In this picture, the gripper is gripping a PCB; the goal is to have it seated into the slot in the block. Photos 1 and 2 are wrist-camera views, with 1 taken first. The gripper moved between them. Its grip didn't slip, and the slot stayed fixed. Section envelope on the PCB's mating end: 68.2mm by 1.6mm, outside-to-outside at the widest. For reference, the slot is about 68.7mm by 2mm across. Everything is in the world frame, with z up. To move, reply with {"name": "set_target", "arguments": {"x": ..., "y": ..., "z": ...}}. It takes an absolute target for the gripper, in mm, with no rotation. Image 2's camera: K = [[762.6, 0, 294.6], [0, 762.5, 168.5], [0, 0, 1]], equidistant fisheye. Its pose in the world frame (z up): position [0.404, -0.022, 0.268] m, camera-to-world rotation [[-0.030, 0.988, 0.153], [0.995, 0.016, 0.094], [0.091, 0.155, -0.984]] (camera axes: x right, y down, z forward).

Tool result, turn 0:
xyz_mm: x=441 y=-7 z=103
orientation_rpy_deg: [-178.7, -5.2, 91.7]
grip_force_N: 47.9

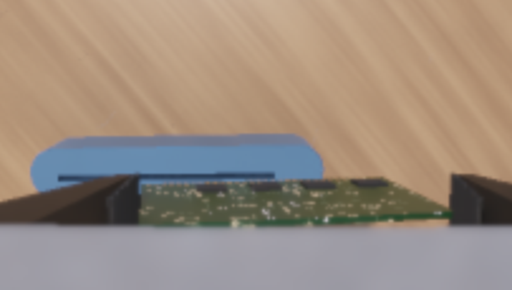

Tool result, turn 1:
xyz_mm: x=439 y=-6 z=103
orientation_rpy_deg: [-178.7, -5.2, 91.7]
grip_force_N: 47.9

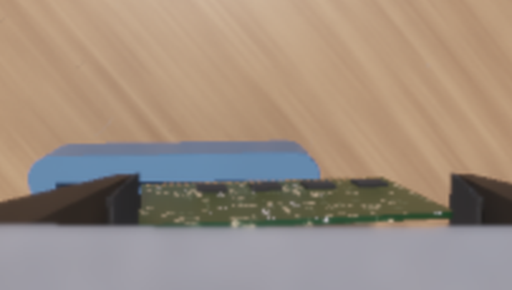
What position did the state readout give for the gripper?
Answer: x=439 y=-6 z=103
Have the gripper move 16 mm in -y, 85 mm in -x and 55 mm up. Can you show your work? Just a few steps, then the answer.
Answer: Now at x=439 y=-6 z=103
Move by x=-85 y=-16 z=55
x: 439 - 85 = 354
y: -6 - 16 = -22
z: 103 + 55 = 158
Answer: {"name": "set_target", "arguments": {"x": 354, "y": -22, "z": 158}}
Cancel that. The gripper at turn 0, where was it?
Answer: x=441 y=-7 z=103
